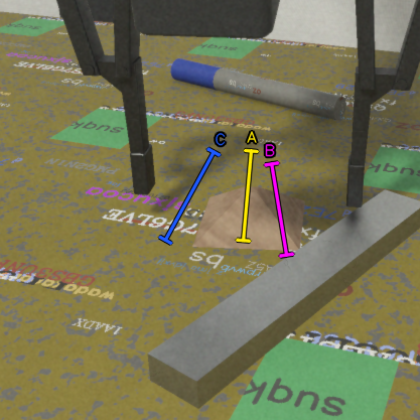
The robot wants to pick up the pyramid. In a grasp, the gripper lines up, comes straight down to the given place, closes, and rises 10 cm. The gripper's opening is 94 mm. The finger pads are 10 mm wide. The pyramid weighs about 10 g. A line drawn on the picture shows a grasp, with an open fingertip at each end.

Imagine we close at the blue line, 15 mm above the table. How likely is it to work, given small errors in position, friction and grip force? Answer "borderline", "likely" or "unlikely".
unlikely
